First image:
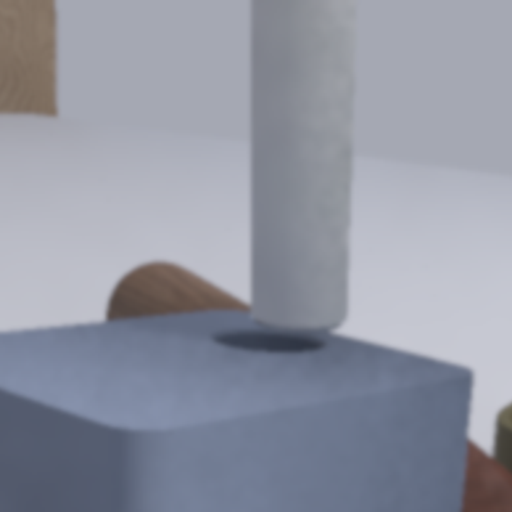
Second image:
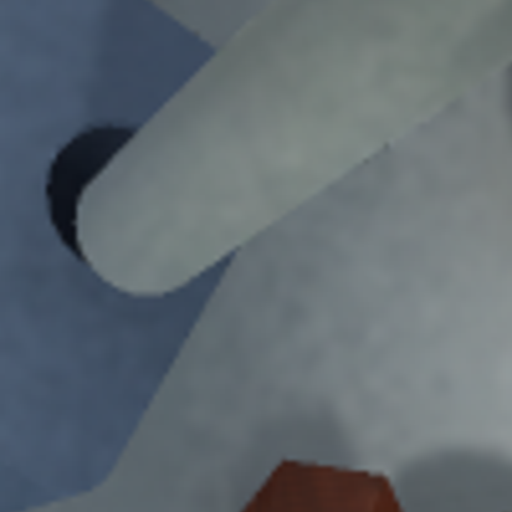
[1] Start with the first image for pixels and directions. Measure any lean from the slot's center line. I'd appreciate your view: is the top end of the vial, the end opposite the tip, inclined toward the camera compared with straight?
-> Yes
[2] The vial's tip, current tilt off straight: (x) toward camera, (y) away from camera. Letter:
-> y
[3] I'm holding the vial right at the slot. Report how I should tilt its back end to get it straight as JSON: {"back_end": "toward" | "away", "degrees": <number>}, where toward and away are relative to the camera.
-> {"back_end": "away", "degrees": 4}
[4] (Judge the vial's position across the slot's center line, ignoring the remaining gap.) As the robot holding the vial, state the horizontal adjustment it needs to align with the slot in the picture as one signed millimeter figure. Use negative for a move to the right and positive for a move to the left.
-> +4.5 mm
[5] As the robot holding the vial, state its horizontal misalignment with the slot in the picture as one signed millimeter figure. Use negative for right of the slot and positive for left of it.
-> -4.5 mm
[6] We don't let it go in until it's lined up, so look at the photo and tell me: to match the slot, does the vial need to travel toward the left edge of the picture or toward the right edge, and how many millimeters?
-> Toward the left edge, 4.5 mm
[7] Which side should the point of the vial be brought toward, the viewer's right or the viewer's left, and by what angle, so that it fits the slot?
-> The viewer's left, 2°
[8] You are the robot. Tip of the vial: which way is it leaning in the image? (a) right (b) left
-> a
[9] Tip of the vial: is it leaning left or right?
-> Right.
